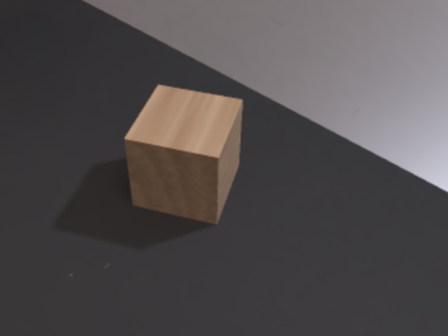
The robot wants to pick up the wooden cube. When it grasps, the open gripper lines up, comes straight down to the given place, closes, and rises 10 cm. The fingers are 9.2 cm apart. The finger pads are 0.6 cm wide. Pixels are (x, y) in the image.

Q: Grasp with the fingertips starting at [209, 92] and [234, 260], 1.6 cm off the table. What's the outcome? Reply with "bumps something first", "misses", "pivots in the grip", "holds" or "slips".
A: holds
